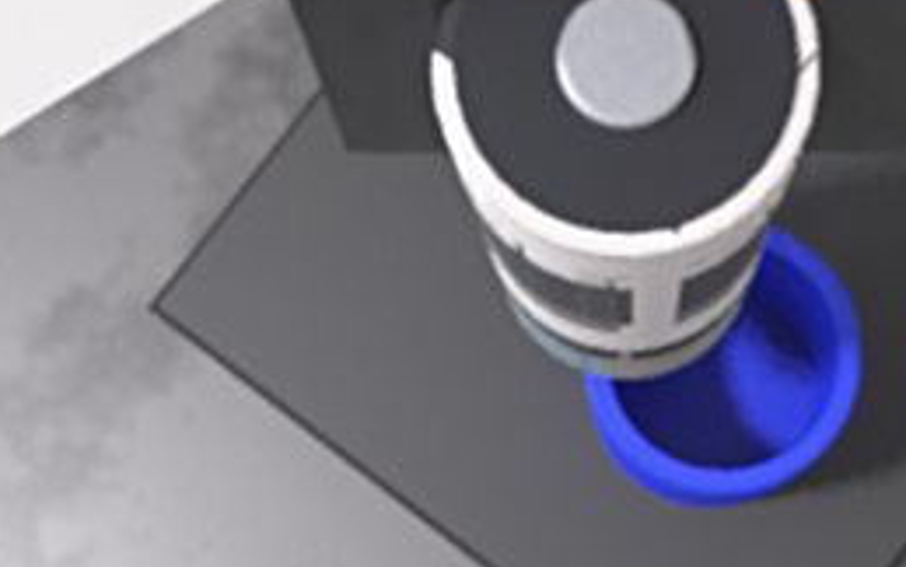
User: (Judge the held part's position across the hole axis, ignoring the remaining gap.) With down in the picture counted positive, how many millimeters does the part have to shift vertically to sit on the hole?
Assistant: 6.5 mm
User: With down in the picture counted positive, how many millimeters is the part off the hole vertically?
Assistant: -6.5 mm
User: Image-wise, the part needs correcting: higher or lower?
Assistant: Lower
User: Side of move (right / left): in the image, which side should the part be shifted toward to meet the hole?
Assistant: Right
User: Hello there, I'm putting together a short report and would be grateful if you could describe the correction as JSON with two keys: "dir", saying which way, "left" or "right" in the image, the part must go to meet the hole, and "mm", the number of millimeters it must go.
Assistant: {"dir": "right", "mm": 8.9}
